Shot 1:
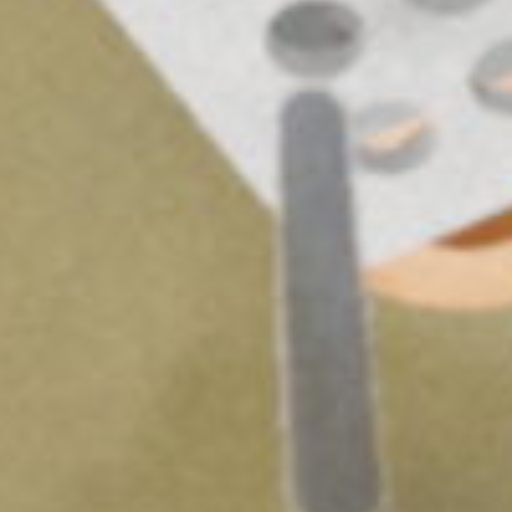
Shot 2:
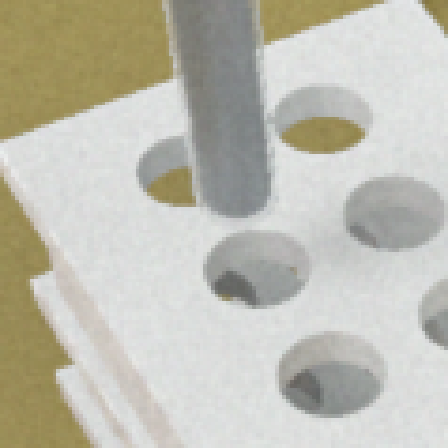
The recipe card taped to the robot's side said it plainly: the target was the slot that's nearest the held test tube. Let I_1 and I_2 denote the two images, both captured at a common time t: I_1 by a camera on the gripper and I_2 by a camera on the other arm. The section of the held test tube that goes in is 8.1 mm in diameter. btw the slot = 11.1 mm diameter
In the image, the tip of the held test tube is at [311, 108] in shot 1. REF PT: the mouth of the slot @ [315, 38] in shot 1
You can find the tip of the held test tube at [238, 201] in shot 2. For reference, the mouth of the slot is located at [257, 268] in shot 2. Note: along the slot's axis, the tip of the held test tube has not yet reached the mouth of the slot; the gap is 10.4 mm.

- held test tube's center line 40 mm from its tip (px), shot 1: [331, 420]
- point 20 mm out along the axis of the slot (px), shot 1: [325, 165]
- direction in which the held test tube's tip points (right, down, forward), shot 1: [-0.02, -0.53, 0.84]
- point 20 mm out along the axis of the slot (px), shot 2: [239, 121]
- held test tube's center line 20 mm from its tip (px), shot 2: [215, 39]
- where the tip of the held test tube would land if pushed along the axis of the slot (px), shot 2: [247, 274]
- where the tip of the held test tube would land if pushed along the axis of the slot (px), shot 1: [306, 45]
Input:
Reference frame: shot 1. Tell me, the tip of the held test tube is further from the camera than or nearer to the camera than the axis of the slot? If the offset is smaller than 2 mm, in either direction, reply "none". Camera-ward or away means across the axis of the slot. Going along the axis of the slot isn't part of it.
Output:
none
